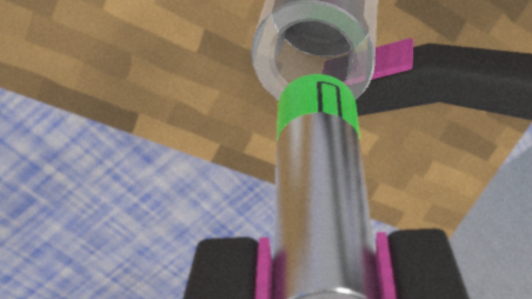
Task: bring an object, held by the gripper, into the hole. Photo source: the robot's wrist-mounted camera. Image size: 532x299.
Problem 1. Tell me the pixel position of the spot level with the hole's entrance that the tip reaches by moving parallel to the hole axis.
[321, 82]
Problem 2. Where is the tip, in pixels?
[317, 107]
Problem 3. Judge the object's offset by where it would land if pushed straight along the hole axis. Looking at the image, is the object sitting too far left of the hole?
No
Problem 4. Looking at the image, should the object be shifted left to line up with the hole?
Yes
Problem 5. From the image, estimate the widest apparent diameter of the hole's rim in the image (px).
80
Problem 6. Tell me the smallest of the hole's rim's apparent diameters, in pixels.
71
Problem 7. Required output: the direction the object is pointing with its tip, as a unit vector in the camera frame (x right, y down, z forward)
[-0.08, -0.71, 0.71]
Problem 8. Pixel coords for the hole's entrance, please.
[313, 61]
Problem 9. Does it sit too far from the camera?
Yes.
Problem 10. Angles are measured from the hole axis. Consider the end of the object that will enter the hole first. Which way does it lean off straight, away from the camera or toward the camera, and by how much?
Away from the camera, 2°
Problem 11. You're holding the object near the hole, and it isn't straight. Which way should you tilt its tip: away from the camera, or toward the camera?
toward
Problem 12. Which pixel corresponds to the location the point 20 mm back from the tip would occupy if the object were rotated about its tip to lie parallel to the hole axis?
[306, 177]
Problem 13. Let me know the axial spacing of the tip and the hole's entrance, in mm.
9
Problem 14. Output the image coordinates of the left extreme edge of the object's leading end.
[278, 102]
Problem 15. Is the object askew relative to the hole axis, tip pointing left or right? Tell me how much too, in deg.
6° left
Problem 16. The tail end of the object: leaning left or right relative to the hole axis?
right
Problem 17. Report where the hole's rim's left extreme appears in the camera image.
[273, 53]
